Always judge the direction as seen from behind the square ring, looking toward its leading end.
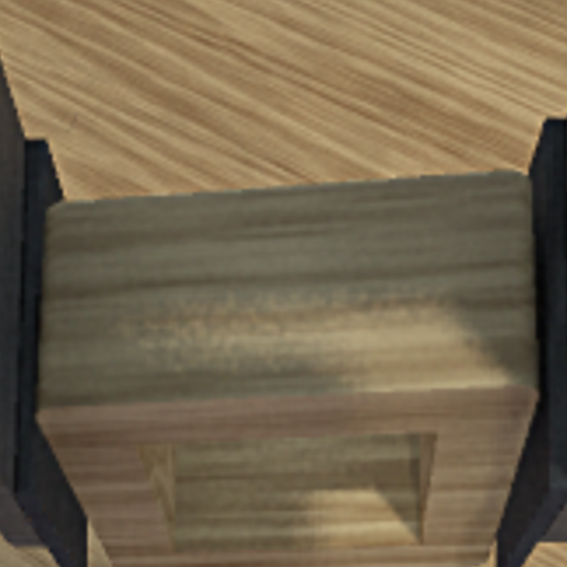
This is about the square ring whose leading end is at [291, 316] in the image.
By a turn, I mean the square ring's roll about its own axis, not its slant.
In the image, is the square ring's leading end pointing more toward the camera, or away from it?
Away
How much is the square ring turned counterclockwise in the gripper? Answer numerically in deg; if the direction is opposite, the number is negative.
3
